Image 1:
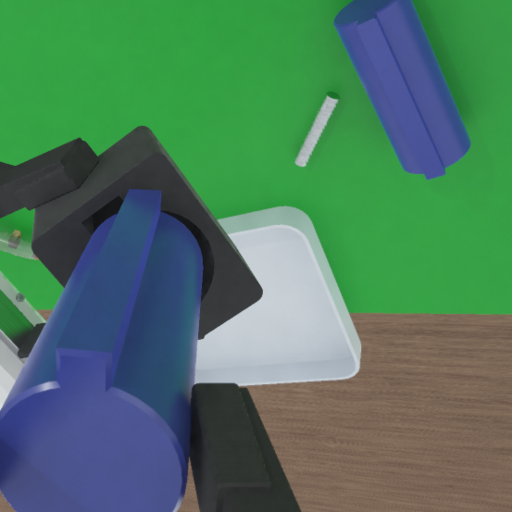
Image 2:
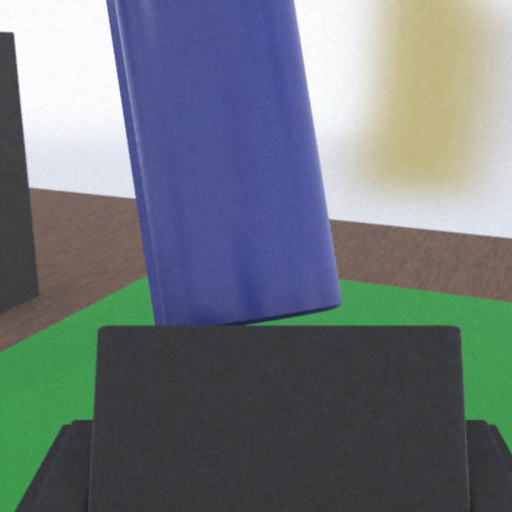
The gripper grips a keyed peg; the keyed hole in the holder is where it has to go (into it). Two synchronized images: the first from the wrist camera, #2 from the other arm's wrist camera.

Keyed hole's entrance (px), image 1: (149, 270)
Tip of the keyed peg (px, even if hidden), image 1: (143, 263)
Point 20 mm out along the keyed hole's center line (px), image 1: (157, 298)
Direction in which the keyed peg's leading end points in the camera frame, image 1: [0.19, -0.37, 0.91]
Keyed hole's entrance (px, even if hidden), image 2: (279, 339)
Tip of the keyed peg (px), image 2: (254, 320)
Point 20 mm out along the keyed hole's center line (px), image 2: (279, 247)
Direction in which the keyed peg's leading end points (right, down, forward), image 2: [0.15, 0.99, -0.02]
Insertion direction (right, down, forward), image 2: [0.00, 0.98, -0.19]
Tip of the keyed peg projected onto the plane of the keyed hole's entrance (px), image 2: (254, 340)
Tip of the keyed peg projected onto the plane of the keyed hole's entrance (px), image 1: (141, 258)
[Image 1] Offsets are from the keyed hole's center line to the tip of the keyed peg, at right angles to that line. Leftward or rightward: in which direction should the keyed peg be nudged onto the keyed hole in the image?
Rightward
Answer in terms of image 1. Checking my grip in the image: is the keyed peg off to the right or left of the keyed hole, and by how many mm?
Left, 1.3 mm
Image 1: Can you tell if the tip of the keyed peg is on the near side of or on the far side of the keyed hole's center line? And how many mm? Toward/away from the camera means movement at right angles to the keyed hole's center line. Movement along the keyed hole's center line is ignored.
5.1 mm to the near side
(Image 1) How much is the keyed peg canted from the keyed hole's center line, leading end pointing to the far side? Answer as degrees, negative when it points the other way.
5
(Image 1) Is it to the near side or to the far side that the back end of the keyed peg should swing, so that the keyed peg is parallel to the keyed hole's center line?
Far side
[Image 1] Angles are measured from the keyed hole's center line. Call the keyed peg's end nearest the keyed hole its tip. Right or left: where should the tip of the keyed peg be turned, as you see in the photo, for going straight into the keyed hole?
left
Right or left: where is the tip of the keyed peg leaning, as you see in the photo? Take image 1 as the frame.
right
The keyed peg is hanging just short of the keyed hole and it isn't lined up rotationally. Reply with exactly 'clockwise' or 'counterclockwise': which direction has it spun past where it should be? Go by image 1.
clockwise
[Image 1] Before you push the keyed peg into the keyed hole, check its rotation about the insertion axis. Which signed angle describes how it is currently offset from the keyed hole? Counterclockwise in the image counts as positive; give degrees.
-37°
